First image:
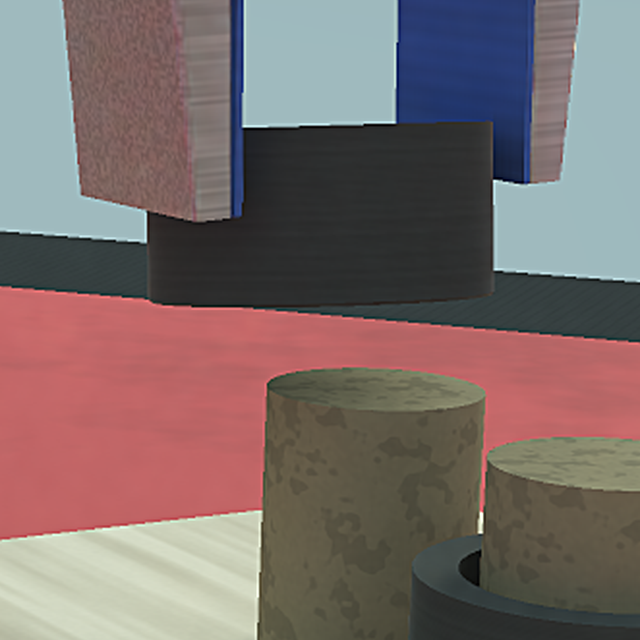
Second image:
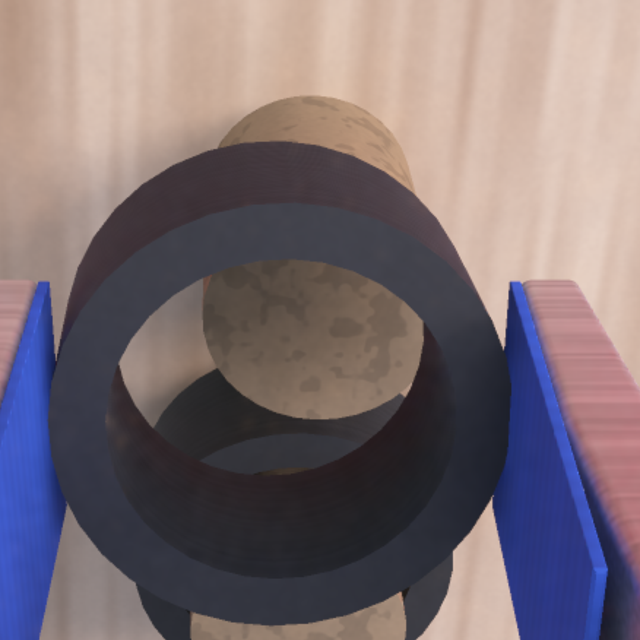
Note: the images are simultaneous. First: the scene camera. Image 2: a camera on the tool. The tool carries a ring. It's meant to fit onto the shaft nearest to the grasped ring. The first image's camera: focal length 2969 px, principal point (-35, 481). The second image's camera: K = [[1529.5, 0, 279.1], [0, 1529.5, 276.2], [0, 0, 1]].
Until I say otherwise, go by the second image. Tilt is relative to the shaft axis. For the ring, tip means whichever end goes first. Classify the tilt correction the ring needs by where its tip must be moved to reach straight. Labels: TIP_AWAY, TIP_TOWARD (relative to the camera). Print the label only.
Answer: TIP_TOWARD
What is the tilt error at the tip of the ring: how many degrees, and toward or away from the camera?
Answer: 7.2° away from the camera
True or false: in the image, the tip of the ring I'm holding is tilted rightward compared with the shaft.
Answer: False
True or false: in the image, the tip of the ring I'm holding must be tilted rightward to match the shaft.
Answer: True
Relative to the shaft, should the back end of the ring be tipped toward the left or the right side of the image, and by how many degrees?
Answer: Toward the left side, 2.0 degrees
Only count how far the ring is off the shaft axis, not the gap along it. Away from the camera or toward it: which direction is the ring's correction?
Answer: Away from the camera.
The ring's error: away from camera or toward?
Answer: Toward the camera.
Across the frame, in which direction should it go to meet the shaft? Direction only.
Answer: right
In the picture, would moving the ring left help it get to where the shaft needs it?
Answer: No
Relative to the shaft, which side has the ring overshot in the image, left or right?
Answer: Left
